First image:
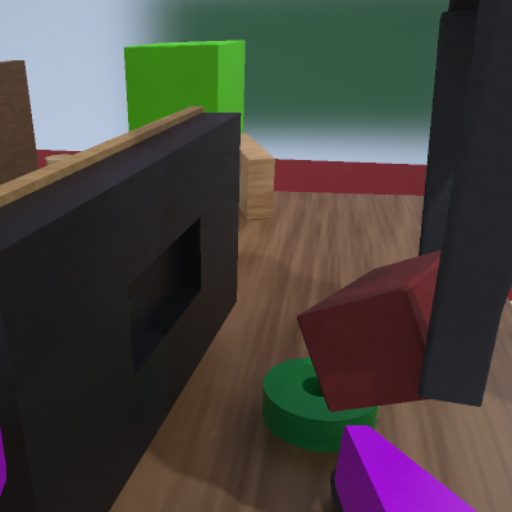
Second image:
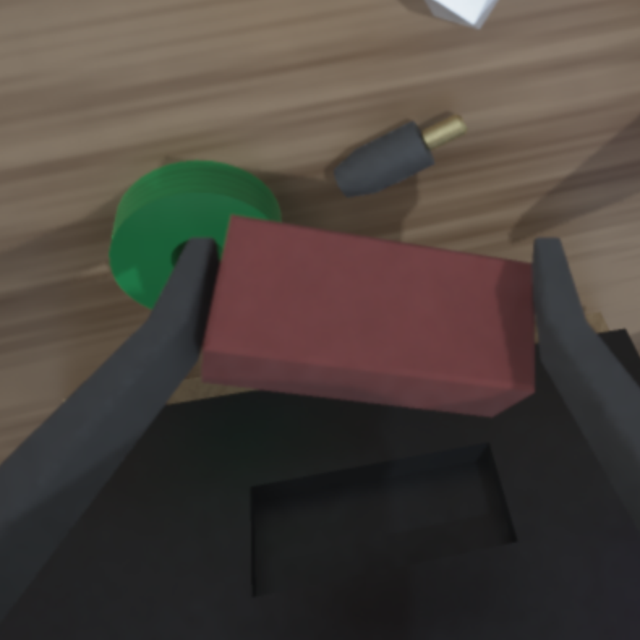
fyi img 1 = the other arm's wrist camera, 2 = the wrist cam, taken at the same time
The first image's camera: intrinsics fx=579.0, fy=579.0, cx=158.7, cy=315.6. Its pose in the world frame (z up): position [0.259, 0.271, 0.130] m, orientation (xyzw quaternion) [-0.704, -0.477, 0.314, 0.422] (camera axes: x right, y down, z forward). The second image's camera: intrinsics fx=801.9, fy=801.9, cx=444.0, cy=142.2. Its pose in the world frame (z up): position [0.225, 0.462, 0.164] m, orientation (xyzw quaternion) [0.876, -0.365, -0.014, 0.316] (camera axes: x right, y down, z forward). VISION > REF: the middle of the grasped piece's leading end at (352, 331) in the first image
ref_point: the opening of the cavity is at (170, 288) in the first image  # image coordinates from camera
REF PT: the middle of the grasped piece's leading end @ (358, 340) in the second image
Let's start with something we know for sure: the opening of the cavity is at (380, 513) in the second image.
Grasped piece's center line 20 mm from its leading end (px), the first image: (428, 314)
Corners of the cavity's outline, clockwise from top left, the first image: (127, 286), (200, 216), (200, 289), (133, 377)
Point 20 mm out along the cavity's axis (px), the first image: (237, 296)
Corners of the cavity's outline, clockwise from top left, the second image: (250, 486), (489, 442), (518, 541), (251, 597)
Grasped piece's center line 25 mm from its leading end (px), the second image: (383, 302)
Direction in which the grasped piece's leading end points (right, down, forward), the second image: [-0.26, 0.47, 0.84]
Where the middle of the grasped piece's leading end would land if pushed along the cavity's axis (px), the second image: (371, 486)
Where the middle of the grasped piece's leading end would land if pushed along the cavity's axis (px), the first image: (172, 308)
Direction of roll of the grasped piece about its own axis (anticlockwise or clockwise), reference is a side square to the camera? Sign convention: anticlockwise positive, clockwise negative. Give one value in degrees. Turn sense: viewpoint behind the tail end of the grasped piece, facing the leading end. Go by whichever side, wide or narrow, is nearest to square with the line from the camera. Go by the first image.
11
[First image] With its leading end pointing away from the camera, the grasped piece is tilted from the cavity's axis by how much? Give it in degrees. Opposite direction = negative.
22
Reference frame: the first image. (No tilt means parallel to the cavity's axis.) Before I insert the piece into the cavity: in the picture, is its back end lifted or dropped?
Lifted
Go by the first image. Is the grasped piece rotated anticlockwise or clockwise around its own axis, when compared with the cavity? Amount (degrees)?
Clockwise, 12°
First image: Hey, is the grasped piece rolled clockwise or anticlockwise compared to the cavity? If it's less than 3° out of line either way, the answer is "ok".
Clockwise
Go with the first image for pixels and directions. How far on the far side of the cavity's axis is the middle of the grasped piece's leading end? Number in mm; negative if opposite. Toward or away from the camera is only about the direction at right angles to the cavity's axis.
4
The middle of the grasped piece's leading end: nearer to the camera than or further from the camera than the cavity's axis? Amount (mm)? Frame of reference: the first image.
Further, 4 mm
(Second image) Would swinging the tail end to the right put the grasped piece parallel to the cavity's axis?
No
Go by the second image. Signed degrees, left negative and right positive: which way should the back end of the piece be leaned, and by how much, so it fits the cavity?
-11°
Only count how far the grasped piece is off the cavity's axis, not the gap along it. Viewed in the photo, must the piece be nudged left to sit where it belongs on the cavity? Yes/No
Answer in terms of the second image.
No
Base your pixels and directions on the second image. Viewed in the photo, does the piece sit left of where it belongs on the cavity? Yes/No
Yes
